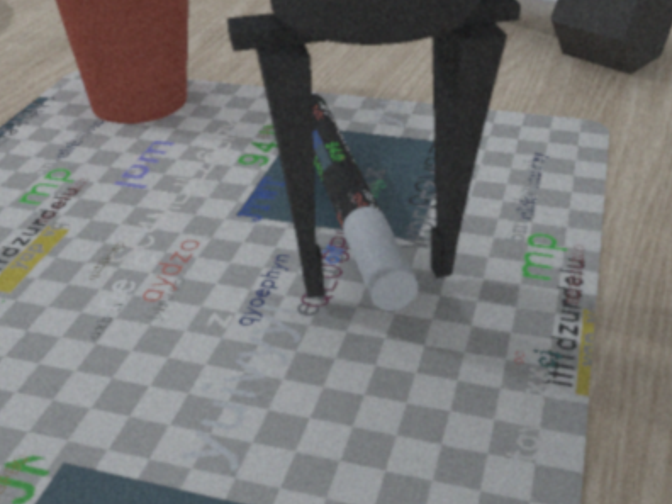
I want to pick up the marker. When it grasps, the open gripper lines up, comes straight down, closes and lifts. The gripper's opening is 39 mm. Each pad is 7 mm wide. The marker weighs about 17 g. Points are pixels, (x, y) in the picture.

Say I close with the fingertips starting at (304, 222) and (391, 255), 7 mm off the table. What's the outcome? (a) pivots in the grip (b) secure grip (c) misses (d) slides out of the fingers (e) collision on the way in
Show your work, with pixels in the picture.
Way in: a finger hits the marker at (388, 239).
Answer: e
